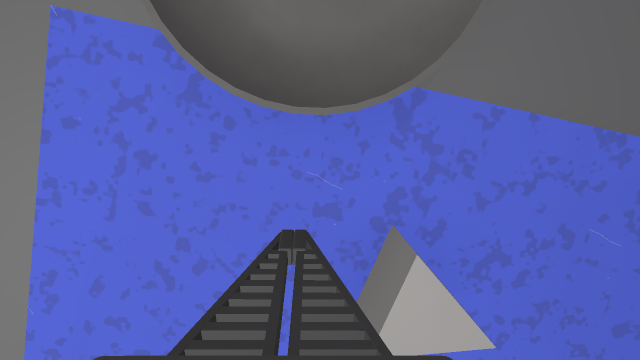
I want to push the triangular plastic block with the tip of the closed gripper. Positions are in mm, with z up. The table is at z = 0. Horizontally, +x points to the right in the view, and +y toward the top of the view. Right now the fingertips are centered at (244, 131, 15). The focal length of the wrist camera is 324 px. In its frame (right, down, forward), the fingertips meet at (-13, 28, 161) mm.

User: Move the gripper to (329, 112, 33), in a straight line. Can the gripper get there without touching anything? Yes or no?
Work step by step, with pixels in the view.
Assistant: Path of the gripper's tip: (294, 237) to (479, 288)
Height above the table: 15 mm to 33 mm
After 33 mm, a finger hits the triangular plastic block at (399, 294).
Answer: No

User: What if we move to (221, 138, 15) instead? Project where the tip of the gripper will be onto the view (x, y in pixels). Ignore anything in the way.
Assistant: (248, 224)

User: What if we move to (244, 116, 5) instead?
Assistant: (295, 257)

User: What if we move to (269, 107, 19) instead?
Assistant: (346, 285)
